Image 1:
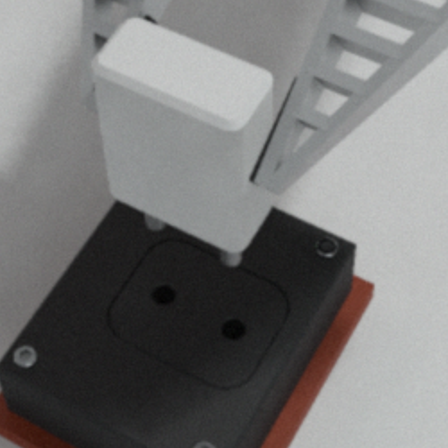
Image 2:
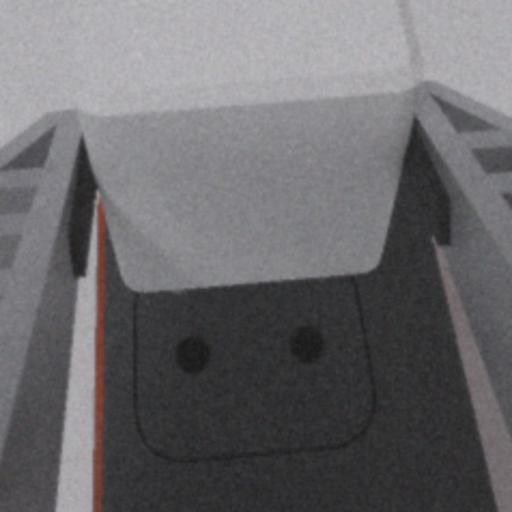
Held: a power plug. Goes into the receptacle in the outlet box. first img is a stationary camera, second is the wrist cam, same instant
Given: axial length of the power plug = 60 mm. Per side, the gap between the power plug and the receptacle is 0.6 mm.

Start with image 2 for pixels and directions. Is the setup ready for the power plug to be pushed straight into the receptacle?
Yes. It's lined up and straight, so slide it straight in.
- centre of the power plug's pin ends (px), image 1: (193, 240)
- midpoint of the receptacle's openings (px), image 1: (198, 311)
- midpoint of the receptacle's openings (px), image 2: (250, 348)
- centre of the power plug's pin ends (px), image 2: (248, 273)
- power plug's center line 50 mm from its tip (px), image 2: (245, 80)
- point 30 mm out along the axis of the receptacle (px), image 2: (248, 277)
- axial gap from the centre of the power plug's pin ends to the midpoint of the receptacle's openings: 31 mm
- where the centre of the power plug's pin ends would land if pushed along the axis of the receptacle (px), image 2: (250, 348)
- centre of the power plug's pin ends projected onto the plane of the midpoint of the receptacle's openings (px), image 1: (198, 311)
